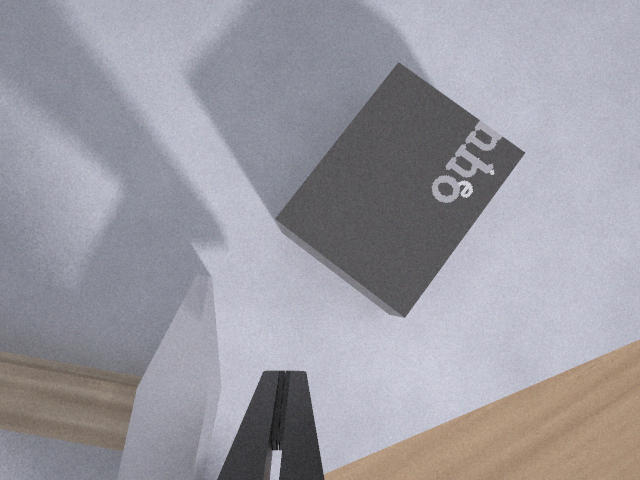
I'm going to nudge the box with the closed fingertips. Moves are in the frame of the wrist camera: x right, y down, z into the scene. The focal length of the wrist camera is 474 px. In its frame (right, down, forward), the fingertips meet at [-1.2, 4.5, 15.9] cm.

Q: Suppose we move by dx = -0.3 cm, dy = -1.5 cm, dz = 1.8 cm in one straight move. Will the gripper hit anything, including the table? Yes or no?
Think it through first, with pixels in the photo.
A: Path of the gripper's tip: [285, 374] to [281, 320]
Height above the table: 2.6 cm to 1.0 cm
Nothing is in the way.
Answer: No

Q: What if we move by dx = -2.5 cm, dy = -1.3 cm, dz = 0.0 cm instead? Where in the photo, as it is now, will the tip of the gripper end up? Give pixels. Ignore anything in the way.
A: [210, 336]

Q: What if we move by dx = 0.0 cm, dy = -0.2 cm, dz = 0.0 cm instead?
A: [285, 368]

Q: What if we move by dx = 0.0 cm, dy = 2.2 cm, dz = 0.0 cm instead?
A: [285, 441]

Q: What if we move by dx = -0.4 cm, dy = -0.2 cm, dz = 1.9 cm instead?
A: [278, 355]

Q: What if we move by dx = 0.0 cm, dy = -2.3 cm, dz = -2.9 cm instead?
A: [277, 320]
